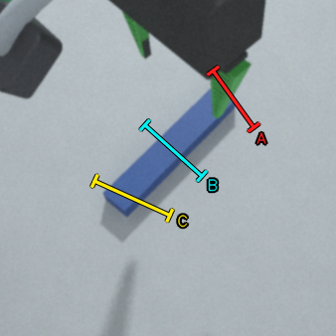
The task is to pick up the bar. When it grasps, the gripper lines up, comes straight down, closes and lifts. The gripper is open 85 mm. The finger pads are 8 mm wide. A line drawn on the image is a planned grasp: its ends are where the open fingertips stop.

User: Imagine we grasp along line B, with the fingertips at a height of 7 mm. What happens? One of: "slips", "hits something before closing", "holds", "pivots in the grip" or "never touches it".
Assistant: holds
